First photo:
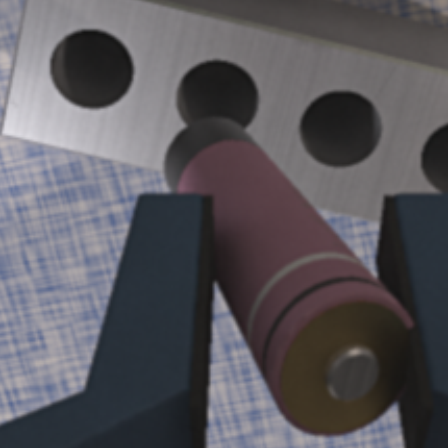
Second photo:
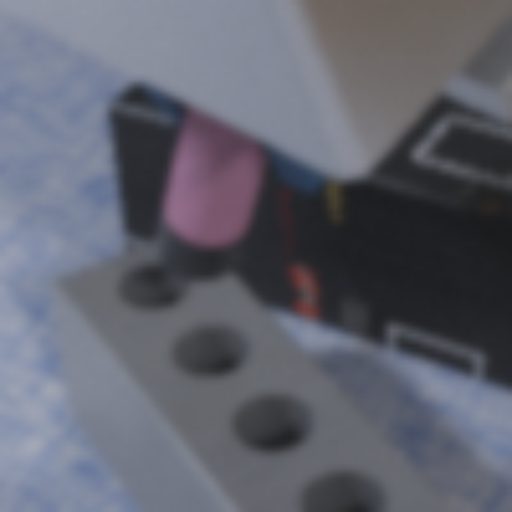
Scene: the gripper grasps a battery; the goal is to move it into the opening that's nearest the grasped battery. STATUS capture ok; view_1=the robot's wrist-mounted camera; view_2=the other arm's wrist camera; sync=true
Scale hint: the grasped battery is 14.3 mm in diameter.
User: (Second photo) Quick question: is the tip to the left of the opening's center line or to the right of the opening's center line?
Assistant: left

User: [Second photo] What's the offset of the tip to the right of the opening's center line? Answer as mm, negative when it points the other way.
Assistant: -1.0

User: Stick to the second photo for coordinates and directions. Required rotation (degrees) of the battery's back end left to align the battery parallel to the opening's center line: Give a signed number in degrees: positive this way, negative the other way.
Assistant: 13

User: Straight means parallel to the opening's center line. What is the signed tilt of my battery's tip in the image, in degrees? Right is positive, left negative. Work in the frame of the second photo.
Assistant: -13°

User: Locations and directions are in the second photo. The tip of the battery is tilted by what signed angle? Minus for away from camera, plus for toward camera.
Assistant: -12°

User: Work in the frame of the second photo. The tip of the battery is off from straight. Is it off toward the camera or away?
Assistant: away

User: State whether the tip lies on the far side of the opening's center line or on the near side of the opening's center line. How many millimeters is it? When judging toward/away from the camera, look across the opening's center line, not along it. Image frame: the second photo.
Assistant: near side, 0.7 mm
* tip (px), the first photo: [210, 162]
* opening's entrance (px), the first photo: [217, 99]
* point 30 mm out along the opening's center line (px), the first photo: [207, 173]
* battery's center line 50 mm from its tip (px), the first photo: [348, 368]
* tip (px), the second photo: [196, 252]
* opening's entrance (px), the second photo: [211, 350]
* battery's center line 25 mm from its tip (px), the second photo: [222, 153]
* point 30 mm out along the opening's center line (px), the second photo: [199, 220]
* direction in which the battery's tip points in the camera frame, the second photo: [-0.14, 0.60, 0.79]
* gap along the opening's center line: 23.5 mm
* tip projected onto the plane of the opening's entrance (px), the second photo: [206, 353]
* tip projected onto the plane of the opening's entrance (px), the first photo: [217, 106]

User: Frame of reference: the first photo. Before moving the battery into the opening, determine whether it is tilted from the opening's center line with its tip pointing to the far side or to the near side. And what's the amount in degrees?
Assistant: far side, 5°
